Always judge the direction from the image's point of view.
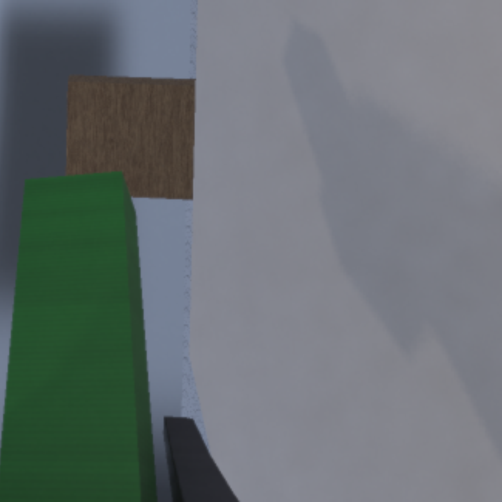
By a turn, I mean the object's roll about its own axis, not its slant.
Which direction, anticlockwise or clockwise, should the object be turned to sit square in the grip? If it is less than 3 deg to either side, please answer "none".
Clockwise
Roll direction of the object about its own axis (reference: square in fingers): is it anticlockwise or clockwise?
Anticlockwise
